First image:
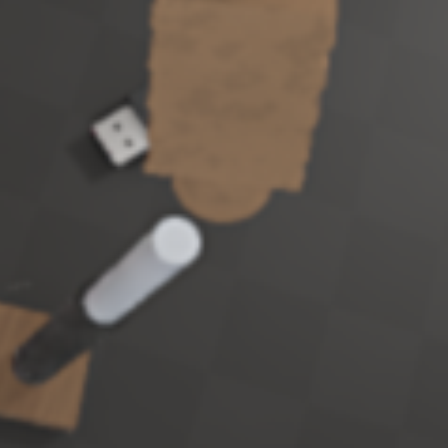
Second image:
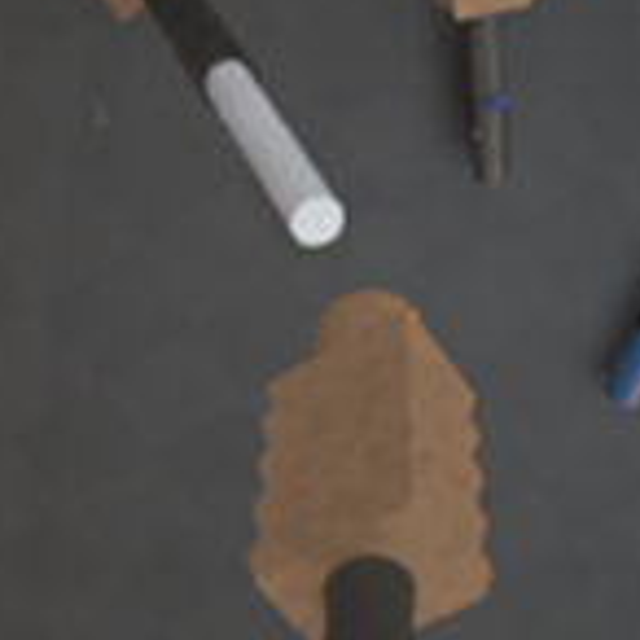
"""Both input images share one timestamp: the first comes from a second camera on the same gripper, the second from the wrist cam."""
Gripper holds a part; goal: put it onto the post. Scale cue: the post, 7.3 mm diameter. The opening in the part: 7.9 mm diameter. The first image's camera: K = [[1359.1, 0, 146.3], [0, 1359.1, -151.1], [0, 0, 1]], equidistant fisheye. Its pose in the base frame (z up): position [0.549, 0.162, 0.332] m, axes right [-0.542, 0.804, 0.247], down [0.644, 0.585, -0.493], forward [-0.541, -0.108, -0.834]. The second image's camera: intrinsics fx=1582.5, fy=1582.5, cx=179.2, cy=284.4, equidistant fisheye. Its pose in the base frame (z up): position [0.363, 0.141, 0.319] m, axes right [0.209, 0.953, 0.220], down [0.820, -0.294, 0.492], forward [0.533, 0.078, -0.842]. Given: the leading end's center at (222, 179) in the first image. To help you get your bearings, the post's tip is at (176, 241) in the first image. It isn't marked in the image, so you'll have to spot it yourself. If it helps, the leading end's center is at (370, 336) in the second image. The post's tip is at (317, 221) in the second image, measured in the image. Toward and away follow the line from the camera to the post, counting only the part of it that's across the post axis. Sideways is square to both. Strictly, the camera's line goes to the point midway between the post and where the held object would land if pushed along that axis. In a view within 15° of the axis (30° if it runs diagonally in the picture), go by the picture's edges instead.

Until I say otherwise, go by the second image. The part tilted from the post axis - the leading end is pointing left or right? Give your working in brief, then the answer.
Leading end at (370, 336)
50 mm back along its center line: (370, 609)
If it were straight, that would be at (530, 598)
The difference has a component of 140.7 px left
At about 10.25 px/mm, that's 140.7 / 10.25 = 13.7 mm
Its rear end leans asin(13.7 / 50) = 16° that way, so its leading end points right
Answer: right
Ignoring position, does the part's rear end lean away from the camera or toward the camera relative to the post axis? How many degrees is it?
toward, 10°
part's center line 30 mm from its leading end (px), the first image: (239, 49)
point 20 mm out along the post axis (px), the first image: (214, 207)
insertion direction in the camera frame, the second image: [-0.22, -0.49, 0.84]
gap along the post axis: 29.5 mm
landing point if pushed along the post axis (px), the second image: (302, 225)
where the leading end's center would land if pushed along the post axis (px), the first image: (165, 232)
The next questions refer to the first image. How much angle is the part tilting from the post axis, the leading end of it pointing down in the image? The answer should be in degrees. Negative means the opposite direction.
13
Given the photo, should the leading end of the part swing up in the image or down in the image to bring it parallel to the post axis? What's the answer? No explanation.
up
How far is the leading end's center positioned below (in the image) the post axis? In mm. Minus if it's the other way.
-1.3
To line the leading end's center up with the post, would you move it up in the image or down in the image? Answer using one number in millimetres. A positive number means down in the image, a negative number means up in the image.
1.3
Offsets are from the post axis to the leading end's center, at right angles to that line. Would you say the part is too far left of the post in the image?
Yes
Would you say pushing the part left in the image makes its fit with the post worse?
Yes
